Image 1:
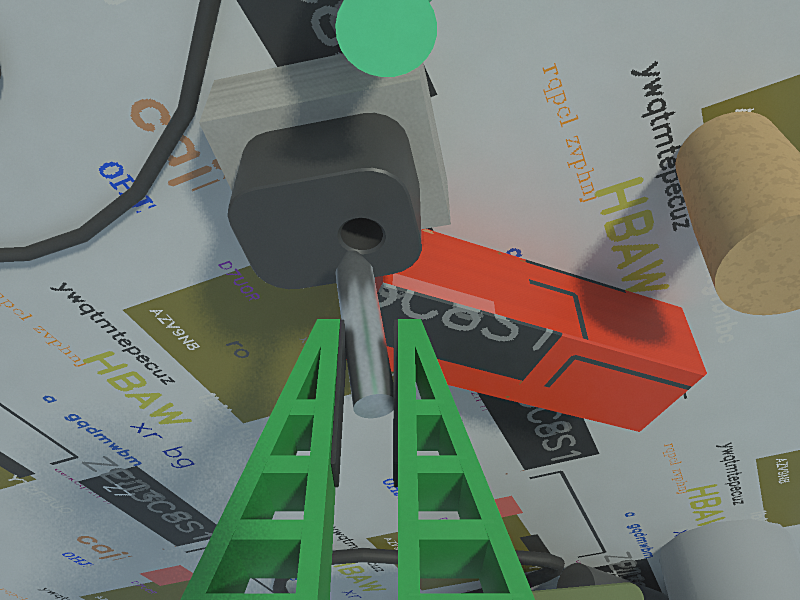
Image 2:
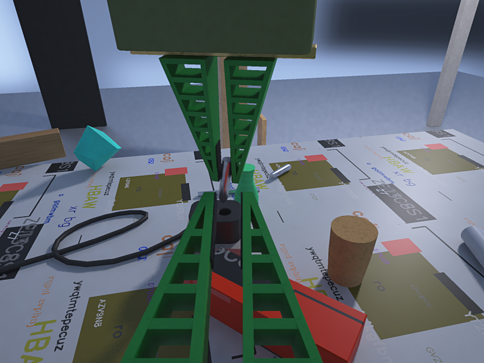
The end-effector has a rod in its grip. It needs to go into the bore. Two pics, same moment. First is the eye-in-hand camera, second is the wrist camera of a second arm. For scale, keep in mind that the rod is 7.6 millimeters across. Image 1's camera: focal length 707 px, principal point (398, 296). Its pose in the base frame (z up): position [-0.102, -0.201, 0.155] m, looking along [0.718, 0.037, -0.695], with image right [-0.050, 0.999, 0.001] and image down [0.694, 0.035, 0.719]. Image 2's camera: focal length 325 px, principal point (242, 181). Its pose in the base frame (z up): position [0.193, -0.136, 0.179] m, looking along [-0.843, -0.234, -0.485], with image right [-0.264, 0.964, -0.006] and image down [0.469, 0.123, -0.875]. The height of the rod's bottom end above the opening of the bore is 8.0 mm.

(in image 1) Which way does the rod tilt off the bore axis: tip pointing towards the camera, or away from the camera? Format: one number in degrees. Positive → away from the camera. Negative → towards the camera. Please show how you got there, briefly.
If it were straight, the rod would be seen about 43° from end-on
It's seen about 46° from end-on
Its back end leans 46 - 43 = 3° away from the camera, so its tip points towards the camera
=> -3
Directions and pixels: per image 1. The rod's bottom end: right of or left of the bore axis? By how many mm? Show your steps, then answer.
Tip at (351, 256), bore at (361, 236)
Gap along the axis ≈ 8.0 mm
Pushed straight in, it lands at (353, 230)
Its miss has a component of 8.6 px left
Scale that way ≈ 4.66 px/mm
Offset = 8.6 / 4.66 = 1.8 mm
=> 1.8 mm left
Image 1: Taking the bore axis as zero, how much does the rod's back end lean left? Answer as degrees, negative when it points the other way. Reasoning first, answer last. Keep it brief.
Tip at (351, 256)
30 mm back along its center line: (370, 375)
If it were straight, that would be at (344, 371)
The difference has a component of 26.6 px right
At about 5.63 px/mm, that's 26.6 / 5.63 = 4.7 mm
Its back end leans asin(4.7 / 30) = 9° that way, so its tip points left
=> -9
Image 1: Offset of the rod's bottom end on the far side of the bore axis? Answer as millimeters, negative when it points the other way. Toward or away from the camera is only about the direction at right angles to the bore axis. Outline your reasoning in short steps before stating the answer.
Image 1: tip at (351, 256), bore at (361, 236)
Image 2: tip at (222, 201), bore at (224, 211)
Let g be the gap along the axis, d the offset away from image 1's camera, and s the offset to the right in image 1
s ≈ -1.8 mm
In image 1 it looks 4.2 mm out along the axis: 0.66 g + 0.75 d + 0.01 s = 4.2
In image 2 it looks 7.8 mm out along the axis: 0.83 g - 0.52 d - 0.2 s = 7.8
Solving: g = 8.0 mm, d = -1.5 mm
=> -1.5
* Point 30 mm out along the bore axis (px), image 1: (355, 342)
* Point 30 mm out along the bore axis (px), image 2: (223, 176)
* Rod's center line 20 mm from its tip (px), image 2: (225, 179)
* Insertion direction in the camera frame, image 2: [0.01, 0.87, 0.48]
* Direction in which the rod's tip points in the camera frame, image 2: [-0.13, 0.82, 0.55]
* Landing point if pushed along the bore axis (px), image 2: (223, 210)
